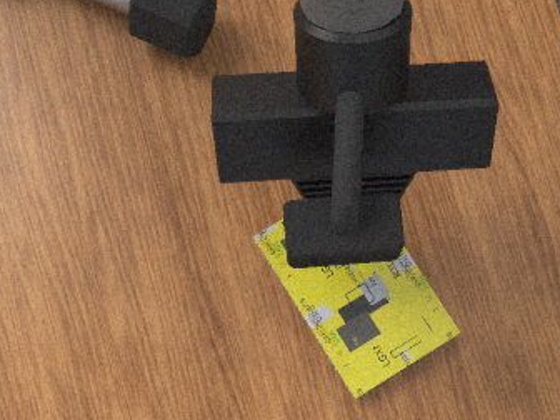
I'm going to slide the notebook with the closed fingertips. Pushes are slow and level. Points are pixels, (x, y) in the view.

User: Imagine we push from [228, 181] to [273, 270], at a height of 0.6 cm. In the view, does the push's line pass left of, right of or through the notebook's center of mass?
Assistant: Left of it

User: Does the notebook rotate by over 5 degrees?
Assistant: Yes
